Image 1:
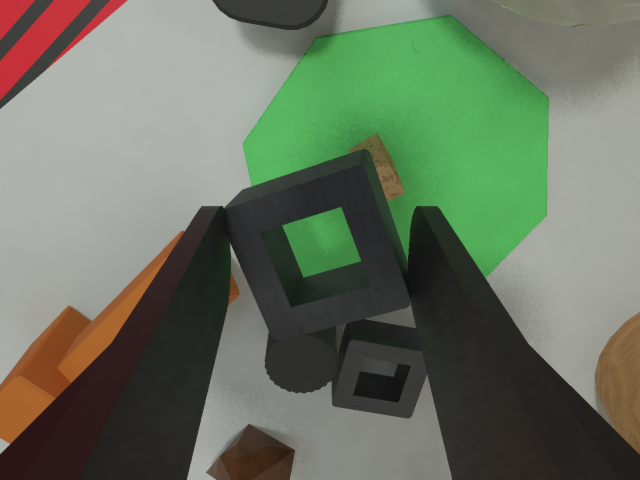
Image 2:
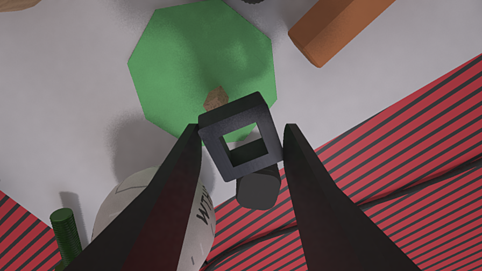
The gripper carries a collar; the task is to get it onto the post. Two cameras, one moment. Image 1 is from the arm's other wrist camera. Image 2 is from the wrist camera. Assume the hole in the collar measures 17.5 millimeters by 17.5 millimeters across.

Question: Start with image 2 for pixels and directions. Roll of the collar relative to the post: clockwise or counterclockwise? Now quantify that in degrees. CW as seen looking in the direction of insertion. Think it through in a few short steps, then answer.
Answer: Across its leading end, its midline runs from [210, 141] to [269, 118]
Matched to the post, that would run from [213, 146] to [266, 113]
So it's rolled about 11° clockwise
So: Clockwise, 11 degrees
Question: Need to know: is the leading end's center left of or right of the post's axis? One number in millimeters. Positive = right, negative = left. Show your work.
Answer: Leading end at [239, 130], post at [214, 108]
Gap along the axis ≈ 31.6 mm
Pushed straight on, it lands at [240, 109]
Its miss has a component of 25.2 px right
Scale that way ≈ 1.67 px/mm
Offset = 25.2 / 1.67 = 15.1 mm
So: 15.1
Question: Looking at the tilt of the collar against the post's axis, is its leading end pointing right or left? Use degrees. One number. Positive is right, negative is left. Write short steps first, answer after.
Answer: Leading end at [239, 130]
10 mm back along its center line: [242, 140]
If it were straight, that would be at [239, 138]
The difference has a component of 3.5 px right
At about 2.19 px/mm, that's 3.5 / 2.19 = 1.6 mm
Its tail end leans asin(1.6 / 10) = 9° that way, so its leading end points left
So: -9
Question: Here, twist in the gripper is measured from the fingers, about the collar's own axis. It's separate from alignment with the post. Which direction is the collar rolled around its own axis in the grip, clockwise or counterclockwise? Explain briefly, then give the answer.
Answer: Across its leading end, its midline runs from [210, 141] to [269, 118]
Square in the fingers, that would run from [207, 132] to [270, 127]
So it's rolled about 21° counterclockwise
So: Counterclockwise
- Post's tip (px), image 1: [379, 186]
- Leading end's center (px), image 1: [325, 233]
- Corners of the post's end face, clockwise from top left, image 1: [354, 180], [387, 161], [404, 192], [372, 210]
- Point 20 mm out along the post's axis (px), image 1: [387, 214]
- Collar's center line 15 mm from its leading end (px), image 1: [315, 259]
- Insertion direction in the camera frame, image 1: [0.00, -0.43, 0.90]
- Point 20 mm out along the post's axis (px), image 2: [211, 120]
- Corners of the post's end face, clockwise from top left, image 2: [202, 105], [217, 97], [226, 111], [212, 119]
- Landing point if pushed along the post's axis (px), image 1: [324, 185]
